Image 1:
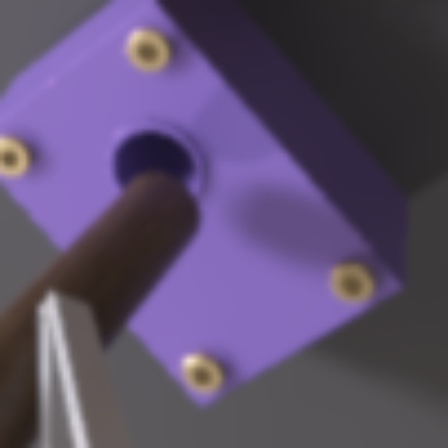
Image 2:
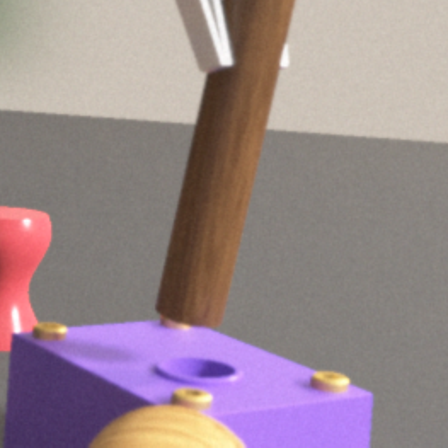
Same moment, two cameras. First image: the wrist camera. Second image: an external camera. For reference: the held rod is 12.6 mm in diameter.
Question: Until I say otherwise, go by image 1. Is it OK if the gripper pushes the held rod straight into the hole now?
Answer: No. Swing the held rod's rear end 10° right and 2° away from the camera, pivoting on its leading end. Shift the held rod 3.3 mm left and 1.2 mm toward the camera. Then push it straight in.
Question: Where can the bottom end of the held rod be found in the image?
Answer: x=161, y=212
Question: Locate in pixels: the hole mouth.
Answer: x=154, y=169
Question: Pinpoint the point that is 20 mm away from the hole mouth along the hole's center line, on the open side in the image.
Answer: x=127, y=233
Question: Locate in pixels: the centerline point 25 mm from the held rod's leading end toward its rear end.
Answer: x=99, y=282
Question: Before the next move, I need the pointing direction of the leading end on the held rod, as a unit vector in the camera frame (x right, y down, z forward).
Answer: [0.43, -0.21, 0.88]
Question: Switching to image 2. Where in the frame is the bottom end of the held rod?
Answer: x=188, y=314
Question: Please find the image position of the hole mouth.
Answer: x=198, y=367
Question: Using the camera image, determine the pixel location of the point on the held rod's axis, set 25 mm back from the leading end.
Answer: x=217, y=184
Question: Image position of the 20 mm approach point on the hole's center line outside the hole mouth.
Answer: x=206, y=258
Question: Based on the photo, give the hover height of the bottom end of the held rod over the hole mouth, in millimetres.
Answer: 9.0
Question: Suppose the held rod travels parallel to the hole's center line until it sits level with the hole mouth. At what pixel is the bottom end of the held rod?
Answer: x=184, y=363
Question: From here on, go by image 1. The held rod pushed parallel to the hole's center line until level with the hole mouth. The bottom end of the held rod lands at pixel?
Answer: x=171, y=184
